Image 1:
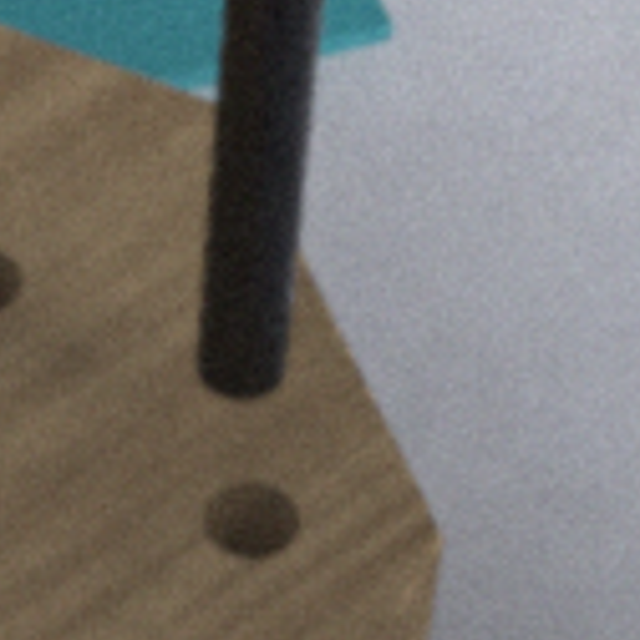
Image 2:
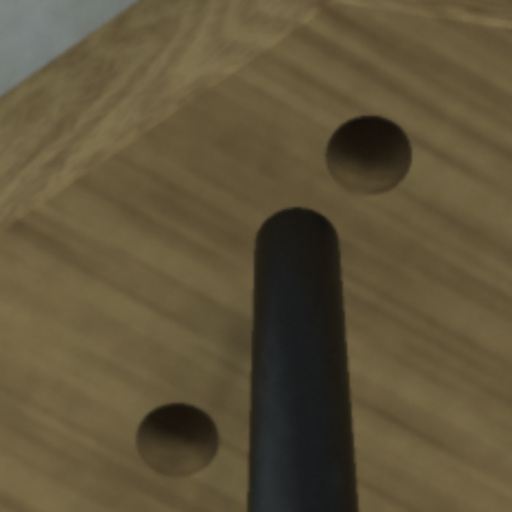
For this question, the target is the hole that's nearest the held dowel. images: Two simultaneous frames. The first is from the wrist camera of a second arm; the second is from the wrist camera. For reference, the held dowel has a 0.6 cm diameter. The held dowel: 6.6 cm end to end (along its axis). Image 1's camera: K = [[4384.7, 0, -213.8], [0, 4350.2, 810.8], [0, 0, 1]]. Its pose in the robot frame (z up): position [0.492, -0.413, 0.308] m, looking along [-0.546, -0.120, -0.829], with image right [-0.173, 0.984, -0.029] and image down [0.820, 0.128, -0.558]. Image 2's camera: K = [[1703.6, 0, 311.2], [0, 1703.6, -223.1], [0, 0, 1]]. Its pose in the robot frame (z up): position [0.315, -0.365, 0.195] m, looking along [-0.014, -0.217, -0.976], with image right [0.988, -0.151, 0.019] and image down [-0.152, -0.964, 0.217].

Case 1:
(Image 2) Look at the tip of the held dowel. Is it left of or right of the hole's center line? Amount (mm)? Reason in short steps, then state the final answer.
Tip at (297, 246), hole at (368, 155)
Gap along the axis ≈ 8.7 mm
Pushed straight in, it lands at (295, 189)
Its miss has a component of 75.3 px left
Scale that way ≈ 13.4 px/mm
Offset = 75.3 / 13.4 = 5.6 mm
Final answer: Left, 5.6 mm
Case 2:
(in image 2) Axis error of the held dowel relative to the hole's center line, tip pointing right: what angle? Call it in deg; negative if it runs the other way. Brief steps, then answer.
Tip at (297, 246)
20 mm back along its center line: (300, 413)
If it were straight, that would be at (300, 413)
The difference has a component of 0.0 px left
At about 17.15 px/mm, that's 0.0 / 17.15 = 0.0 mm
Its rear end leans asin(0.0 / 20) = 0° that way
Final answer: 0
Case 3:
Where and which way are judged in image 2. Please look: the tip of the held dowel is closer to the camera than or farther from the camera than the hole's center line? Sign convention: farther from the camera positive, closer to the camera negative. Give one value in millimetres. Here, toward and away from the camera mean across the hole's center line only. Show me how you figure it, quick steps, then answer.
Image 2: tip at (297, 246), hole at (368, 155)
Image 1: tip at (240, 366), hole at (250, 520)
Let g be the gap along the axis, d the offset away from image 2's camera, and s the offset to the right in image 2
s ≈ -5.6 mm
In image 2 it looks 5.6 mm out along the axis: 0.43 g + 0.9 d + 0.05 s = 5.6
In image 1 it looks 10.0 mm out along the axis: 0.61 g + 0.1 d - 0.78 s = 10.0
Solving: g = 8.9 mm, d = 2.3 mm
Final answer: +2.3
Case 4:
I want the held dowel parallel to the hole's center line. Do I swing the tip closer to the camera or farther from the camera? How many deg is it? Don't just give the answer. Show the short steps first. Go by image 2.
Tip at (297, 246)
20 mm back along its center line: (300, 413)
If it were straight, that would be at (300, 413)
The difference has a component of 0.0 px closer to the camera
At about 15.35 px/mm, that's 0.0 / 15.35 = 0.0 mm
Its rear end leans asin(0.0 / 20) = 0° that way
Final answer: 0°
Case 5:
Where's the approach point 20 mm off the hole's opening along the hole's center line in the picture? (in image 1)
(269, 324)
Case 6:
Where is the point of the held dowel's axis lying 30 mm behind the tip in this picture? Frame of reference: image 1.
(269, 44)
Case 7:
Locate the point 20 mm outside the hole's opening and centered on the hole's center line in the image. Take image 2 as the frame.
(385, 293)
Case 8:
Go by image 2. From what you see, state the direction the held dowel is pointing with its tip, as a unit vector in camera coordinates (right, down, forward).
[-0.02, -0.22, 0.98]
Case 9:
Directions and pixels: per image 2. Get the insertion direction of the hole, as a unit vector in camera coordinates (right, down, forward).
[-0.02, -0.22, 0.98]
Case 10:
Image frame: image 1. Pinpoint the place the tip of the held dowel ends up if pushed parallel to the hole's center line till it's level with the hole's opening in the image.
(233, 449)
